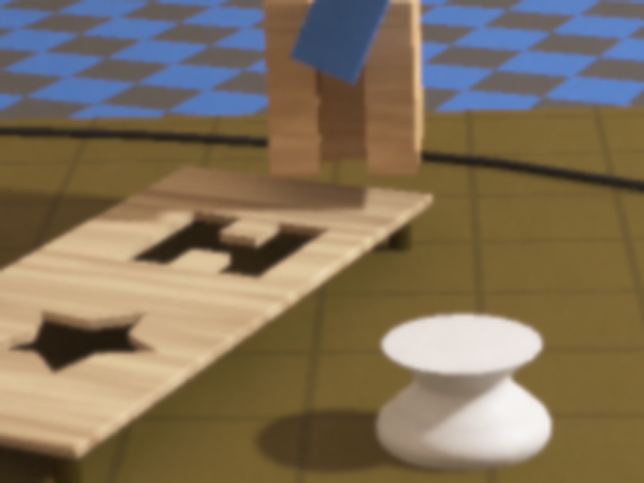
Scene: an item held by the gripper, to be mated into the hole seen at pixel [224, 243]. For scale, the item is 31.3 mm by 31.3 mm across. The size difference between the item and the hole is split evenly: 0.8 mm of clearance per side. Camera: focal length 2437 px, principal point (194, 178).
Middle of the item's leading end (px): (348, 155)
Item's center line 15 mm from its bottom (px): (345, 89)
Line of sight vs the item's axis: 72°
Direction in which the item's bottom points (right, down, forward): [0.05, 0.95, 0.31]
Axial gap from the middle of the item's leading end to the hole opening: 8 mm
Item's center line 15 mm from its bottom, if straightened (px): (346, 89)
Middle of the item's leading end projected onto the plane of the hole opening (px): (349, 189)

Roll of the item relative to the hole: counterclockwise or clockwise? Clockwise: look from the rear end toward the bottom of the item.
Counterclockwise

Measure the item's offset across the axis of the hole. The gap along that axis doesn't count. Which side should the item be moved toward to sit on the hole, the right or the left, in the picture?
left

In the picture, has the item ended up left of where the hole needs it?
No

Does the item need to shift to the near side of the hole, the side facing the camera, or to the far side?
near

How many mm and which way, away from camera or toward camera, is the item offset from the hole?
34 mm away from the camera.
